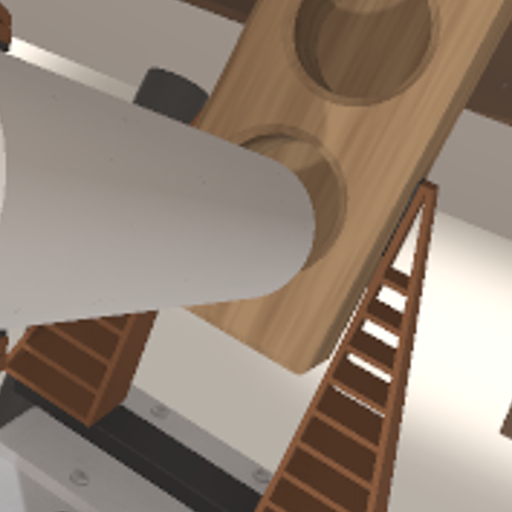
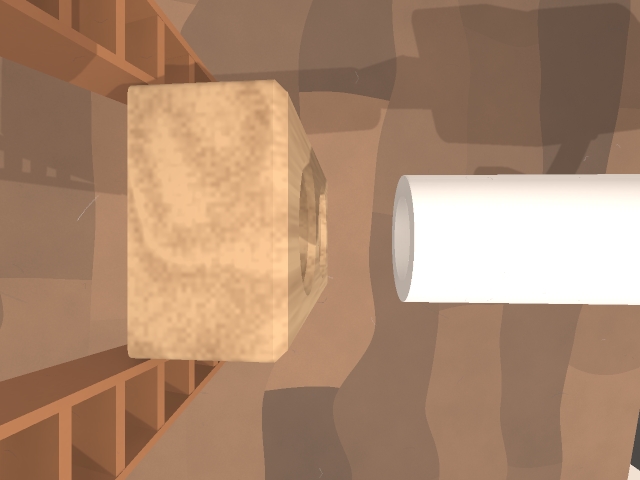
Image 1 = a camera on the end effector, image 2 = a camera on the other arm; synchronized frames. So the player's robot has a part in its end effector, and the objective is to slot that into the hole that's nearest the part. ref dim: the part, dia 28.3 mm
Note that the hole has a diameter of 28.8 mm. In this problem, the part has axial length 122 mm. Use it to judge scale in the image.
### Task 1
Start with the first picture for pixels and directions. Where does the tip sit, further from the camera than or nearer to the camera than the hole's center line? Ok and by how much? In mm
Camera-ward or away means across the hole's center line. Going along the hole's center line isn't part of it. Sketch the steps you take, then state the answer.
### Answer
The first picture: tip at (242, 225), hole at (271, 200)
The second picture: tip at (401, 238), hole at (309, 228)
Let g be the gap along the axis, d the offset away from the first picture's camera, and s the offset downward in the first picture
s ≈ 5.4 mm
In the first picture it looks 5.1 mm out along the axis: 0.26 g + 0.96 d - 0.05 s = 5.1
In the second picture it looks 20.9 mm out along the axis: 0.99 g - 0.05 d - 0.11 s = 20.9
Solving: g = 21.7 mm, d = -0.3 mm
So: 0.3 mm nearer
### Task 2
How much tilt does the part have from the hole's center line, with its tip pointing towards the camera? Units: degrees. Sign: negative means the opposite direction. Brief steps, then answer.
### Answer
If it were straight, the part would be seen about 17° from end-on
It's seen about 15° from end-on
Its rear end leans 17 - 15 = 2° nearer to the camera, so its tip points further from the camera
So: -2
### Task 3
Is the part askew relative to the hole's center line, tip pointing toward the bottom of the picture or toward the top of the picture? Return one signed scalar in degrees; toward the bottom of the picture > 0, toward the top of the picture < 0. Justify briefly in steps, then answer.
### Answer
Tip at (242, 225)
50 mm back along its center line: (152, 214)
If it were straight, that would be at (145, 226)
The difference has a component of 12.3 px toward the top of the picture
At about 6.73 px/mm, that's 12.3 / 6.73 = 1.8 mm
Its rear end leans asin(1.8 / 50) = 2° that way, so its tip points toward the bottom of the picture
So: 2
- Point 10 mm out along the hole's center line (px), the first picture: (258, 199)
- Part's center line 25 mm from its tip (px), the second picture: (514, 239)
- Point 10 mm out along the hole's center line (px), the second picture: (350, 227)
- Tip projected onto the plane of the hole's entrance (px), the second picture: (306, 238)
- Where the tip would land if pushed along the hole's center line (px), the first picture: (271, 225)
